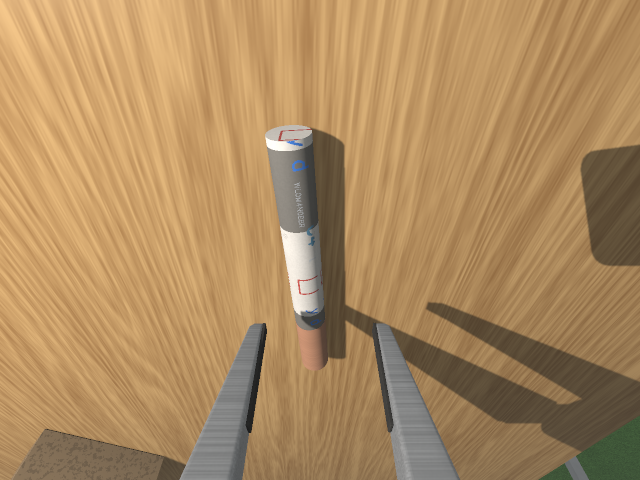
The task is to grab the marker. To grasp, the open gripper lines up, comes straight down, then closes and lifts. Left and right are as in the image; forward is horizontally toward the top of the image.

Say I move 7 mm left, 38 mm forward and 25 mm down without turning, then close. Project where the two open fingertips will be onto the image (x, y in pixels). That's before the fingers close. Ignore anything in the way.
(248, 218) and (358, 218)

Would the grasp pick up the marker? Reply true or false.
true

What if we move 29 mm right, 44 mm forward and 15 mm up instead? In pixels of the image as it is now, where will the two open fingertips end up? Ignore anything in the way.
(342, 279) and (493, 279)
